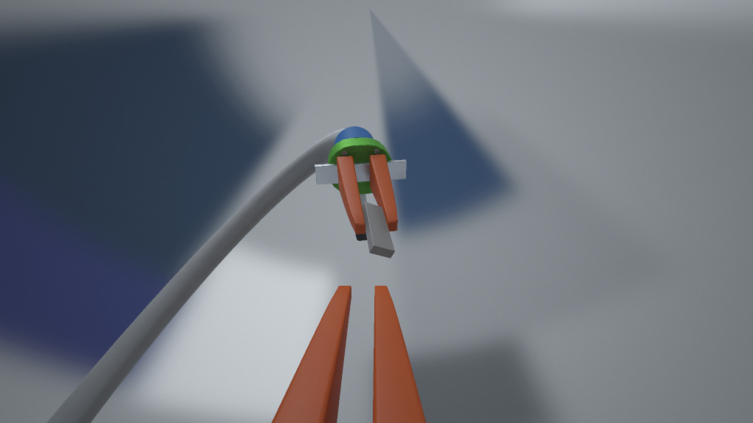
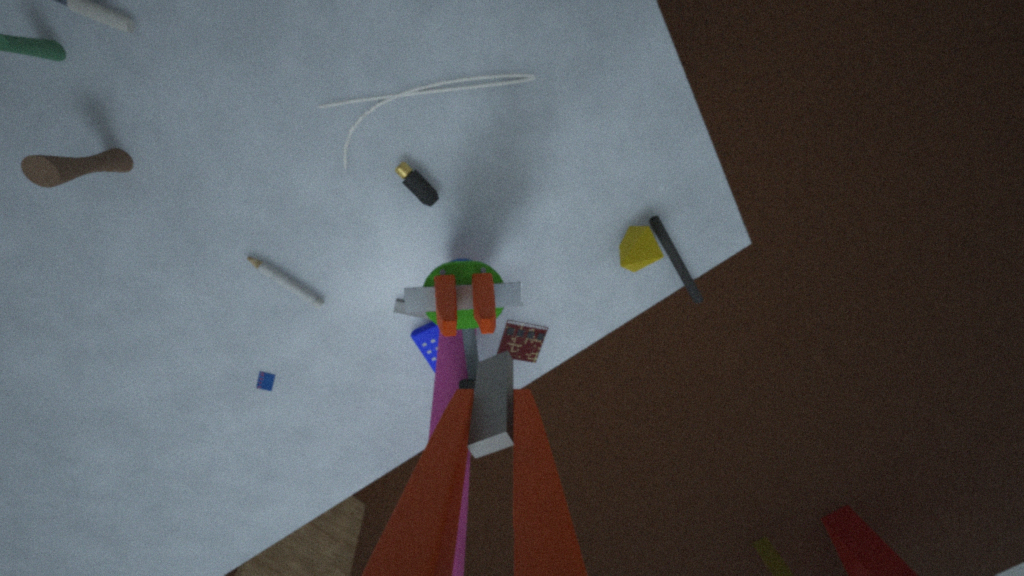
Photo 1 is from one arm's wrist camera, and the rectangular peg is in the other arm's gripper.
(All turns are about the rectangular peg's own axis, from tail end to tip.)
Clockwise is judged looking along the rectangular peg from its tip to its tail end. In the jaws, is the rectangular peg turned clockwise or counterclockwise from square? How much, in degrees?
clockwise, 25°

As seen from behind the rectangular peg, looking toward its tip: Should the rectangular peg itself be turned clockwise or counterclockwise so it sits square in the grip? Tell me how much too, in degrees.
clockwise, 25°
